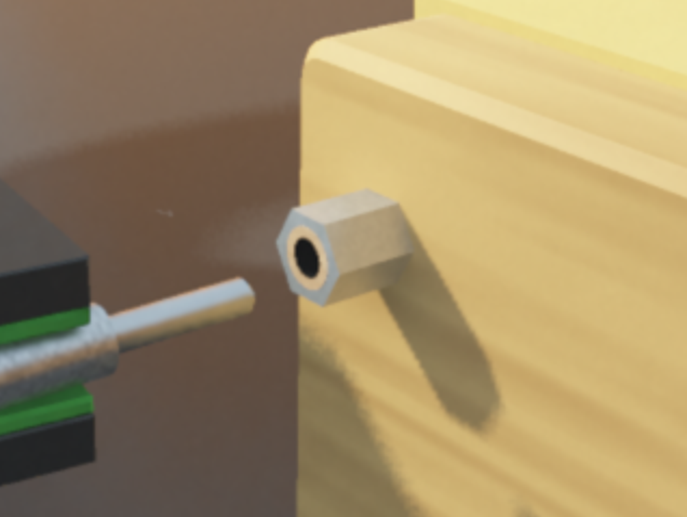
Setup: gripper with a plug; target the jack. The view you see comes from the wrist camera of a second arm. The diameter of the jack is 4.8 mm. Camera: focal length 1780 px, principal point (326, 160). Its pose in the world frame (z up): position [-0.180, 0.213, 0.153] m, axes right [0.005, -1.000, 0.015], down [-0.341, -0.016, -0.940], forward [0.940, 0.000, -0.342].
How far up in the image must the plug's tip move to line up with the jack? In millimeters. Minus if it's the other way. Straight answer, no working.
2

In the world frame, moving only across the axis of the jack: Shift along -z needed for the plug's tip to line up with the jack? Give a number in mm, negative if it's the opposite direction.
-3

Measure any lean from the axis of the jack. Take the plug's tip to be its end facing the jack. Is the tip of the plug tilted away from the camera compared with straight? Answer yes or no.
no

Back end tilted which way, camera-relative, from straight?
Away from the camera.

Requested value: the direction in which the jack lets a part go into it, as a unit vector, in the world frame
[0.63, -0.78, 0.00]

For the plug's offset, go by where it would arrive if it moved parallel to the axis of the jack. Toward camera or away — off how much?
2 mm away from the camera.

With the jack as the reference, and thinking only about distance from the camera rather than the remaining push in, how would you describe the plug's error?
Further from the camera than the target

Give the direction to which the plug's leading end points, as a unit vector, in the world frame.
[0.60, -0.80, 0.01]

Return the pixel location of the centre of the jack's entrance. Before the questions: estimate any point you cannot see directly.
(307, 258)

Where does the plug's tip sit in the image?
(247, 294)

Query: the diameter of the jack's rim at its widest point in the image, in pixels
44

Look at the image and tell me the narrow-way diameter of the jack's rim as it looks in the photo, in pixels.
25

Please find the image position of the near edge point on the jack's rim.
(319, 254)

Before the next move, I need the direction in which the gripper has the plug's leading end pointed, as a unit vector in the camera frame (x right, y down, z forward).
[0.80, -0.21, 0.56]

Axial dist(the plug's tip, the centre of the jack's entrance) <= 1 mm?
No

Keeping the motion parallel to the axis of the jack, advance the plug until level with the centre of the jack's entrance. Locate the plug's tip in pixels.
(303, 277)

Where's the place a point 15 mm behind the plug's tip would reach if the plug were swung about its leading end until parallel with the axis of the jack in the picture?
(127, 331)
